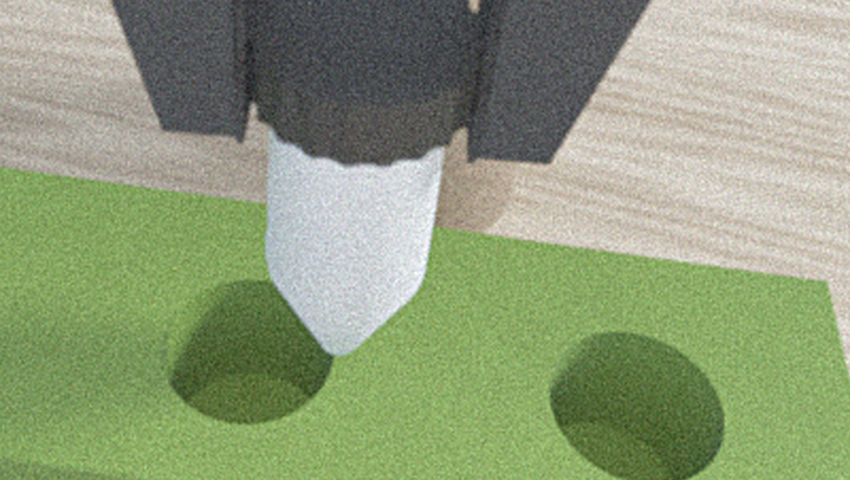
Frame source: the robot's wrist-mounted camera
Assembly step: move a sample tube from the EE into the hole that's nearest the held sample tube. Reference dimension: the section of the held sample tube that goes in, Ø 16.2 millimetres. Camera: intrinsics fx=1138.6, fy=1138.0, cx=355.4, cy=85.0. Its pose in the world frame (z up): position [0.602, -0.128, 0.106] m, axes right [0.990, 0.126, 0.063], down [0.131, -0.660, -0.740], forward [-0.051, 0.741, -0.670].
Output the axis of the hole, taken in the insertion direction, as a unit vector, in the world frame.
[0.00, 0.00, -1.00]

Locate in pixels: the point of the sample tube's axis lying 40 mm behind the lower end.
[363, 68]

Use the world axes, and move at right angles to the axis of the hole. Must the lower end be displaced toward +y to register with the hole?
no

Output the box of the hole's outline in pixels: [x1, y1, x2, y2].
[162, 279, 334, 424]

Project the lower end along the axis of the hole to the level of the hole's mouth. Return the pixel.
[337, 354]

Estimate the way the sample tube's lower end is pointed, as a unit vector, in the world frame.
[0.00, 0.00, -1.00]

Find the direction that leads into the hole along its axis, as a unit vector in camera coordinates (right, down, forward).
[-0.06, 0.74, 0.67]

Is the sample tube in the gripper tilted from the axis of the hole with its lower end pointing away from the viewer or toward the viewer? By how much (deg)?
0.0°

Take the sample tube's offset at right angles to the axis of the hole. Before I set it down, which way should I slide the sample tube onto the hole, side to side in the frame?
Left

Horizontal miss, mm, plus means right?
10 mm

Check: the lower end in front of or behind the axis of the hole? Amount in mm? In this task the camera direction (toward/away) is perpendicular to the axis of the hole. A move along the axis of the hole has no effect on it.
0 mm

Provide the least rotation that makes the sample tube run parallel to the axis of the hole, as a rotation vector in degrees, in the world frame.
[0, 0, 0]

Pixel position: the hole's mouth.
[248, 348]

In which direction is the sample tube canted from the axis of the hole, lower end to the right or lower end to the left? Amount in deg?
0.0°

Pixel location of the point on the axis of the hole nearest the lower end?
[248, 333]

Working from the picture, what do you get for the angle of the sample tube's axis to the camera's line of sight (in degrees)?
35.3°

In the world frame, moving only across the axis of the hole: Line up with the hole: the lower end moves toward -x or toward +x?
-x

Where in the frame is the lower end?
[338, 339]
